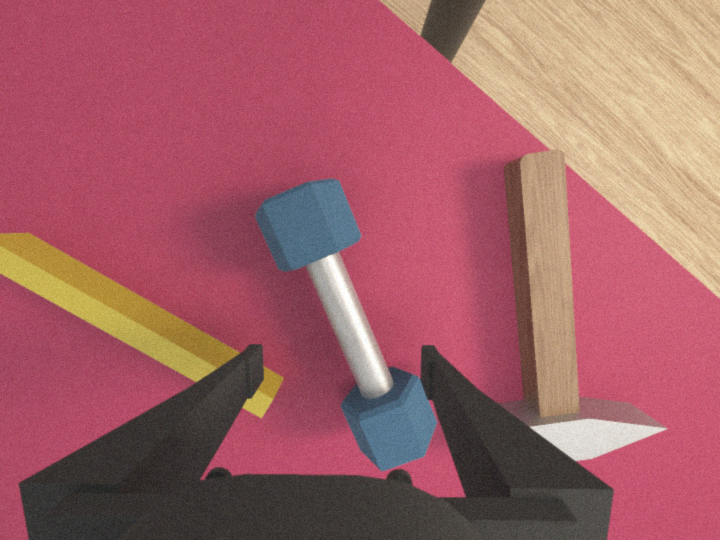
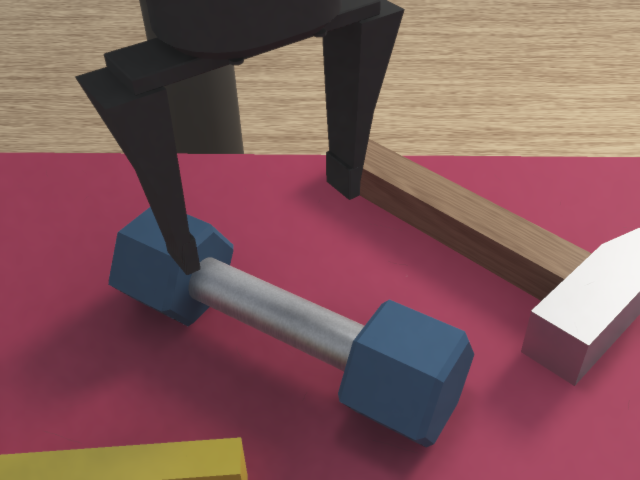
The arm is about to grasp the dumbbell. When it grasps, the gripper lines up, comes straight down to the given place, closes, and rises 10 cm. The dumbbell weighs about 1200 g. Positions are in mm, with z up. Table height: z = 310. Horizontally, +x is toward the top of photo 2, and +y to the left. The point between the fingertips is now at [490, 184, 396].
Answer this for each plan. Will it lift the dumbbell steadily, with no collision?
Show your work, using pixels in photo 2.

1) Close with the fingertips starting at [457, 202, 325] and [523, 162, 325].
Open fingertips: [237, 381] and [319, 283]
Their height above the table: 15 mm
Way in: clear.
The fingers overlap it by 23 mm from their tips.
Width at the pads: 24 mm
Once gripped, the pads press on it head-on.
Weight: about 1200 g
Center of mass: [280, 314], 0 mm horizontally from the middle of where it's gripped
The pads can hold that.
Answer: Yes
